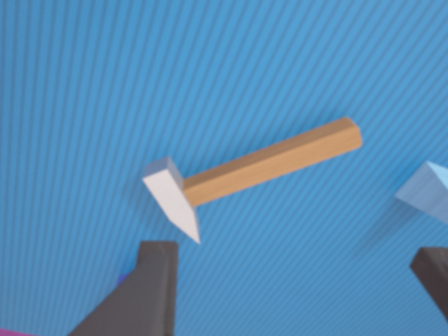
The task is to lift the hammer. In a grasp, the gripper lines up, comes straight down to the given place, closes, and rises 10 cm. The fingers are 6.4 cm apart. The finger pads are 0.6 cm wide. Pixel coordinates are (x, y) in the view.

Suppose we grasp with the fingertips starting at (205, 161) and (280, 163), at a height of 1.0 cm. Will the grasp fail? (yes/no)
yes
